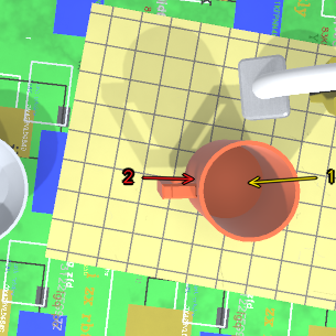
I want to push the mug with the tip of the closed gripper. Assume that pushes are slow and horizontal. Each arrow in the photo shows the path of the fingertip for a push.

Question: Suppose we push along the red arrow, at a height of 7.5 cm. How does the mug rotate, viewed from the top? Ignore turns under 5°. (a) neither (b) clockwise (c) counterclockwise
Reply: a
